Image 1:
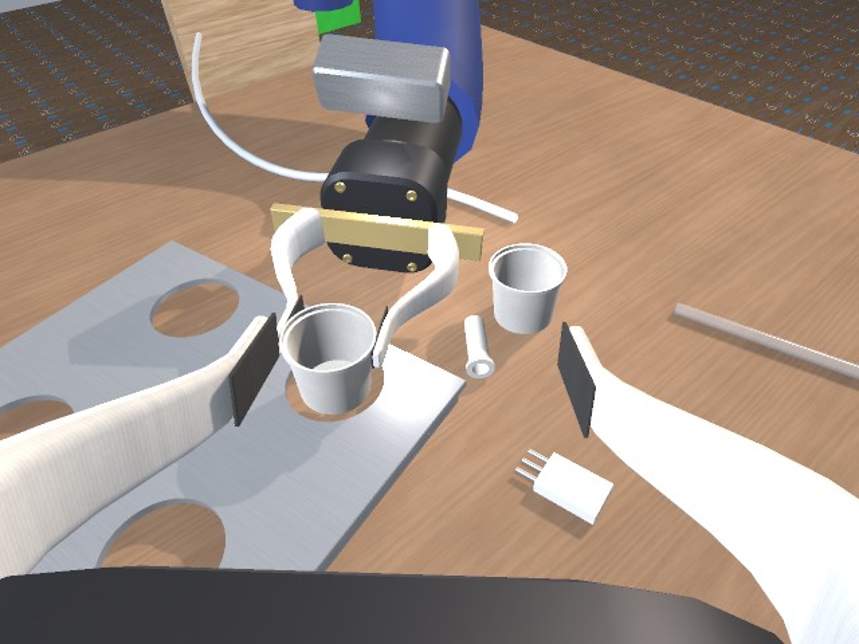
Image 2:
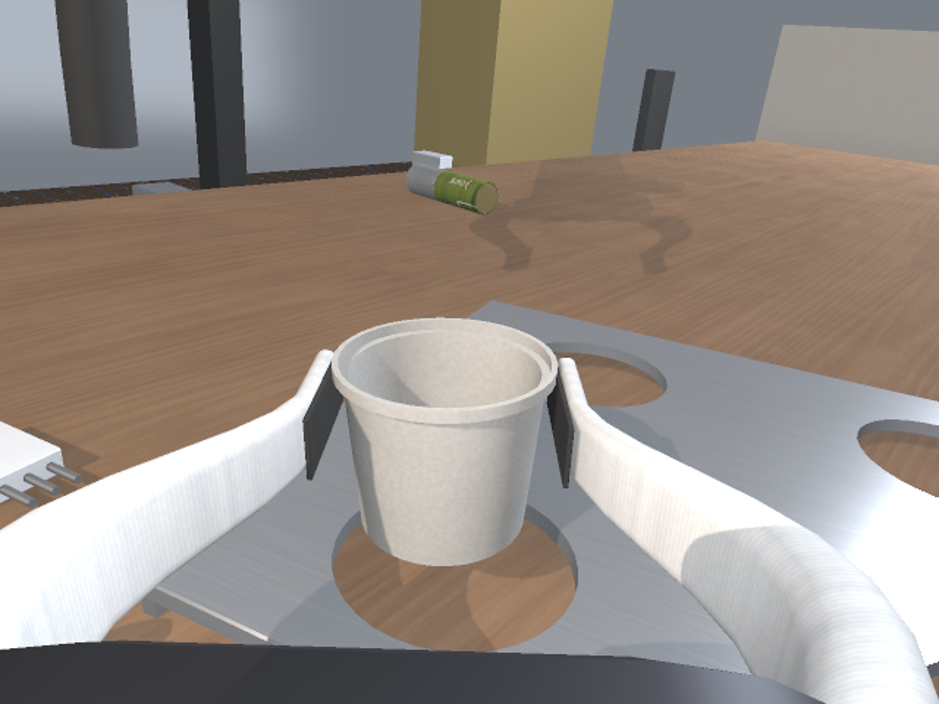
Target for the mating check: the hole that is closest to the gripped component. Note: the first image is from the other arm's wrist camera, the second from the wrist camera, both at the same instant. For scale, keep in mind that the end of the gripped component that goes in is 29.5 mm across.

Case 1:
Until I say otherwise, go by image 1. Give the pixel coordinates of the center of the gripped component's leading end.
[335, 386]

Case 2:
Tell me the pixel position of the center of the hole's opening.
[335, 381]

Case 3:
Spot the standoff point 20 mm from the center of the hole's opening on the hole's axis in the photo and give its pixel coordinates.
[327, 349]

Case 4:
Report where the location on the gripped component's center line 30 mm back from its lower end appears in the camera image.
[328, 336]

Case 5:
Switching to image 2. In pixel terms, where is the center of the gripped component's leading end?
[442, 510]

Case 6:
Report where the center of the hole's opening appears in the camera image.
[456, 554]

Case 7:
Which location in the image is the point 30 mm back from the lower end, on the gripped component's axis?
[445, 361]

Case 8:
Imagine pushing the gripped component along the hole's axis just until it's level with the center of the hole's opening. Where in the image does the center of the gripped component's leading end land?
[441, 531]

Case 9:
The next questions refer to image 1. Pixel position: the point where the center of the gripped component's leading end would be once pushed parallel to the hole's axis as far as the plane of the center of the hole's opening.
[337, 392]

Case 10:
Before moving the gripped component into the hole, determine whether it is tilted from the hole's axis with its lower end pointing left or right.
Left

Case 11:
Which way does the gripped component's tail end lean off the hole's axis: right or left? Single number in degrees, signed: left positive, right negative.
-3

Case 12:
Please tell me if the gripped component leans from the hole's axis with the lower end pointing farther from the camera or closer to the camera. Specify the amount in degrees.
Farther, 1 degree

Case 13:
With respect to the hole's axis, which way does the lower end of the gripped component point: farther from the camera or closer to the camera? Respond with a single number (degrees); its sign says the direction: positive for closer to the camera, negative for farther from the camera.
-1

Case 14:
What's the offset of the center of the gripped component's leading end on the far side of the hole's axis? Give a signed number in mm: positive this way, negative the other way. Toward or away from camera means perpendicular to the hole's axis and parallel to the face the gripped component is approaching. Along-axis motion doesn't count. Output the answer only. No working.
-7

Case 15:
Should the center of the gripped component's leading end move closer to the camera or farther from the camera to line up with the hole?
Farther
